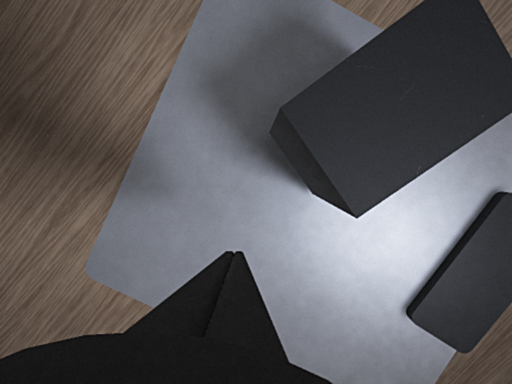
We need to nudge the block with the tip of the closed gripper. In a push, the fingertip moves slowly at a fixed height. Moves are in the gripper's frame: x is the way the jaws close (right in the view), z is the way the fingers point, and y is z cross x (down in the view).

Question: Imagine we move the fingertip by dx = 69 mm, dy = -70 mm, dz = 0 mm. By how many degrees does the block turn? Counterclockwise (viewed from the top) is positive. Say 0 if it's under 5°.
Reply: 0

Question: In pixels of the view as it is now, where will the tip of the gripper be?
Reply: [376, 129]

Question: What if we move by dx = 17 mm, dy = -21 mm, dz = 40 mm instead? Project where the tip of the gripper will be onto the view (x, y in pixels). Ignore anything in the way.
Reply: [264, 209]

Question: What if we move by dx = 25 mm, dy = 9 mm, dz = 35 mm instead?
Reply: [275, 253]

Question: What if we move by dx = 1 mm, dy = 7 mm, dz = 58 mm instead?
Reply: [242, 239]

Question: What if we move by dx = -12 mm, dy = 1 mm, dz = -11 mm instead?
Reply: [207, 272]
